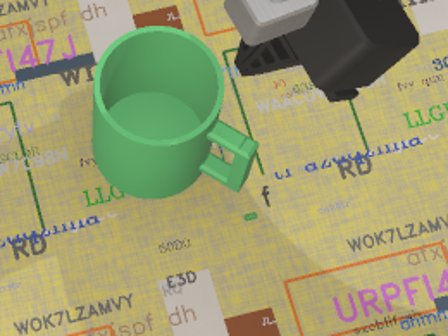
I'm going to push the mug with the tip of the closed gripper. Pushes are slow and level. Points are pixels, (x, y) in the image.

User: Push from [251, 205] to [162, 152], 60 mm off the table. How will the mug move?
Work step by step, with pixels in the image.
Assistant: In the image, it goes mostly left.
The center of mass is at [162, 124]. Projected to the push's height, it's at [164, 112].
The push's line passes below the center of mass.
Pushing left, below the center of mass, turns it clockwise.
Answer: It slides, and turns clockwise by about 5° (seen from above).
